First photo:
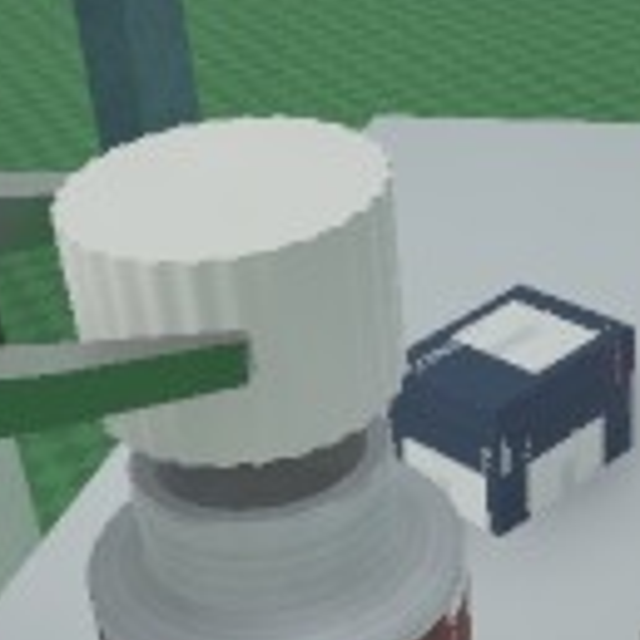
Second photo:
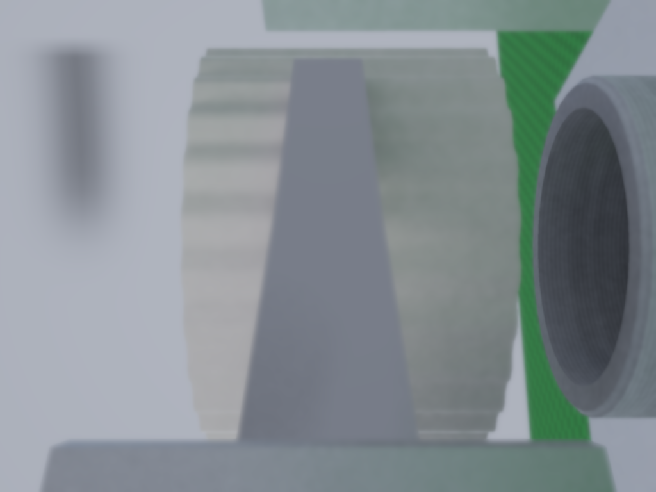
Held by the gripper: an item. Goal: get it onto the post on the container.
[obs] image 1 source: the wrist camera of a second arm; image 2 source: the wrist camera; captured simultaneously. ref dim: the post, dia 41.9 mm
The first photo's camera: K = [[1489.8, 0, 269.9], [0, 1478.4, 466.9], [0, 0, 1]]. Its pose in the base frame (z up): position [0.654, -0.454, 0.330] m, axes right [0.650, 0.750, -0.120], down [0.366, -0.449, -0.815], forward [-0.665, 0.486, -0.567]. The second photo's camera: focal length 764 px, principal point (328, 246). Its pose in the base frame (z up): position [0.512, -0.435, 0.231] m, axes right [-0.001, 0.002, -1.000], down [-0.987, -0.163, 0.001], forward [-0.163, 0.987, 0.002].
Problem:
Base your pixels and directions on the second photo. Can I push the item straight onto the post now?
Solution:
Yes. It's lined up and straight, so push it straight on.
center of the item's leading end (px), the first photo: (249, 376)
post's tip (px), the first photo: (258, 445)
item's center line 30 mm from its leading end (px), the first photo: (222, 196)
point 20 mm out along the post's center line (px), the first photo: (241, 335)
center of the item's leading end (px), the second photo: (472, 244)
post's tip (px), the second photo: (575, 246)
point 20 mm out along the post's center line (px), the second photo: (415, 247)
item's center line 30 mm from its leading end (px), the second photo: (233, 244)
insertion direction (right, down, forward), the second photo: [1.00, 0.00, 0.00]
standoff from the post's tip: 13 mm
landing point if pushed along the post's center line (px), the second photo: (575, 244)
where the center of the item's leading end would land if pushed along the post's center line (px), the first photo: (260, 445)
